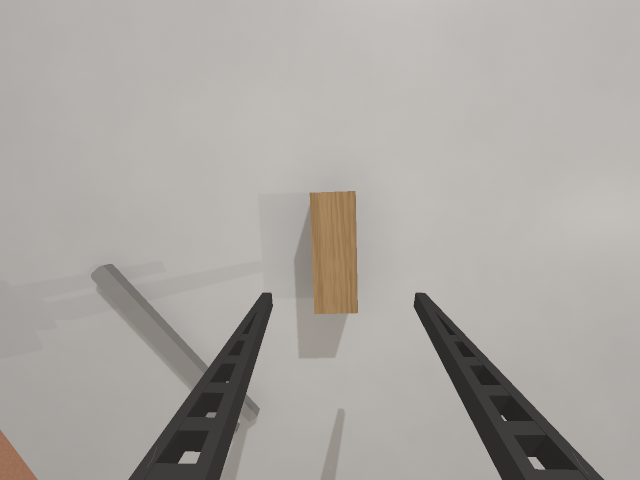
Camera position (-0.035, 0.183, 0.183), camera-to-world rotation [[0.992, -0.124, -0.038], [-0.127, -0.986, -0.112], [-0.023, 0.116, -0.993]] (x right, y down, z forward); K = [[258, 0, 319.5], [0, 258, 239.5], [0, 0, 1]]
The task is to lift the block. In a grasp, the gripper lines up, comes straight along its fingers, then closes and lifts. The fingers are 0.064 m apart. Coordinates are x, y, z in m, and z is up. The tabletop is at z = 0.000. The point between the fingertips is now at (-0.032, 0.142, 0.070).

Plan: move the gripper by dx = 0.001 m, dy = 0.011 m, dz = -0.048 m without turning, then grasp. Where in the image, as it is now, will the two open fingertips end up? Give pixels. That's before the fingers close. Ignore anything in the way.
(287, 257) and (388, 256)

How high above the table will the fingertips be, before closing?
0.022 m

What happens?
It's held firmly, and lifts cleanly.
